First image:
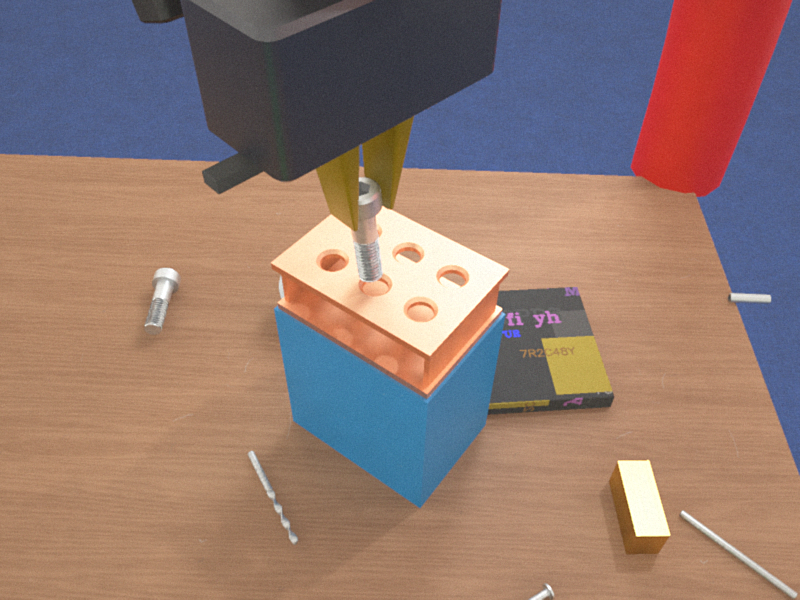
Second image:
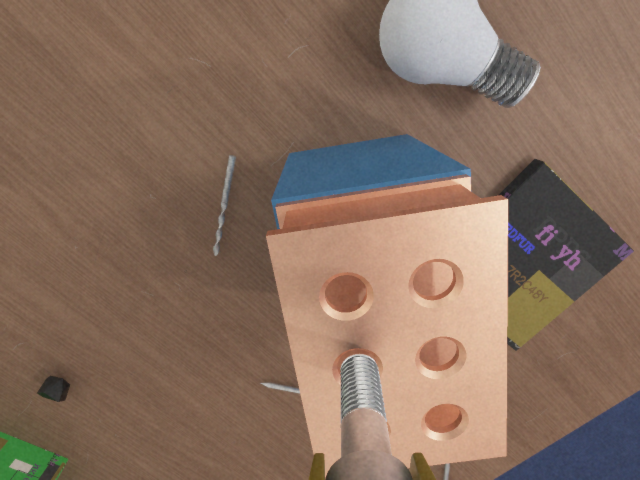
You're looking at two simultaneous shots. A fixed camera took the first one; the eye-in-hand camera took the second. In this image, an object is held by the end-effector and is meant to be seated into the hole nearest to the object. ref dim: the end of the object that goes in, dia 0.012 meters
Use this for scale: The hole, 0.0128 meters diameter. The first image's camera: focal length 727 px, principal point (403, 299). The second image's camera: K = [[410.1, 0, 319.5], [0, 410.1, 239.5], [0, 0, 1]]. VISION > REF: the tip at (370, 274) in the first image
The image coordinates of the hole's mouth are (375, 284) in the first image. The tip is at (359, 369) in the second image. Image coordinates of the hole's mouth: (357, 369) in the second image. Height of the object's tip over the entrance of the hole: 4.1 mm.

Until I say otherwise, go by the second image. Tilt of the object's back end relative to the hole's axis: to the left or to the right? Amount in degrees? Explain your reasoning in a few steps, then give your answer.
Tip at (359, 369)
30 mm back along its center line: (365, 444)
If it were straight, that would be at (371, 451)
The difference has a component of 5.1 px to the left
At about 4.2 px/mm, that's 5.1 / 4.2 = 1.2 mm
Its back end leans asin(1.2 / 30) = 2° that way, so its tip points to the right
Final answer: left, 2°

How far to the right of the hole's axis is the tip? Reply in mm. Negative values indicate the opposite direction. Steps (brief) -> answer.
Tip at (359, 369), hole at (357, 369)
Gap along the axis ≈ 4.1 mm
Pushed straight in, it lands at (357, 361)
Its miss has a component of 1.6 px to the right
Scale that way ≈ 3.15 px/mm
Offset = 1.6 / 3.15 = 0.5 mm
Final answer: 0.5

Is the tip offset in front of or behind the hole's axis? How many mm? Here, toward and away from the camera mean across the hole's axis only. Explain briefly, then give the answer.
The second image: tip at (359, 369), hole at (357, 369)
The first image: tip at (370, 274), hole at (375, 284)
Let g be the gap along the axis, d the offset away from the second image's camera, and s the offset to the right in the second image
s ≈ 0.5 mm
In the second image it looks 0.1 mm out along the axis: 0.63 g + 0.78 d = 0.1
In the first image it looks 4.6 mm out along the axis: 0.69 g - 0.45 d + 0.56 s = 4.6
Solving: g = 4.2 mm, d = -3.2 mm
Final answer: in front, 3.2 mm

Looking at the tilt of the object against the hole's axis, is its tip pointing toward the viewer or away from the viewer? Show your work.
Tip at (359, 369)
30 mm back along its center line: (365, 444)
If it were straight, that would be at (371, 451)
The difference has a component of 7.0 px toward the viewer
At about 3.16 px/mm, that's 7.0 / 3.16 = 2.2 mm
Its back end leans asin(2.2 / 30) = 4° that way, so its tip points away from the viewer
Final answer: away
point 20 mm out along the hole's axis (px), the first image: (374, 253)
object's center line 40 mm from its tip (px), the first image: (361, 209)
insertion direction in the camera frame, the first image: [-0.02, 0.68, 0.74]
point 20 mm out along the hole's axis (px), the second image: (364, 417)
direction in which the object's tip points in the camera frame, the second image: [0.04, -0.29, 0.96]
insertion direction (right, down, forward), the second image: [-0.01, -0.36, 0.93]
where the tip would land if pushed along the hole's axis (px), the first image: (370, 280)
